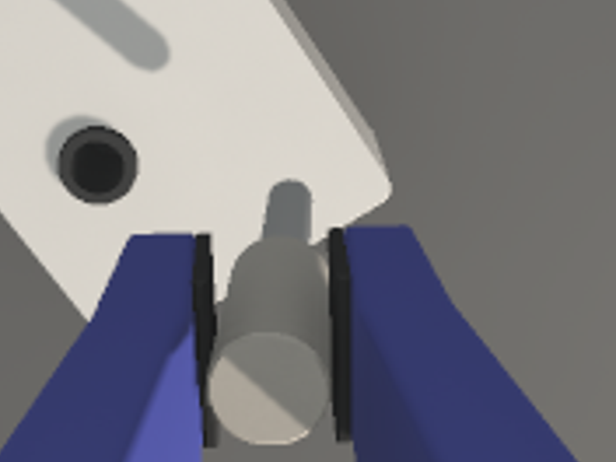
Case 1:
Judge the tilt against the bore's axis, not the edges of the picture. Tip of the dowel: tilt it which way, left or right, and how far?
4° to the left
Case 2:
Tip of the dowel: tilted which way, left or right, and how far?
4° to the right
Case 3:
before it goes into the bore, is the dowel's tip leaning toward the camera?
no
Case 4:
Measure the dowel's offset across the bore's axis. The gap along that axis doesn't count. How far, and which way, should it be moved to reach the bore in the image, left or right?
36 mm left
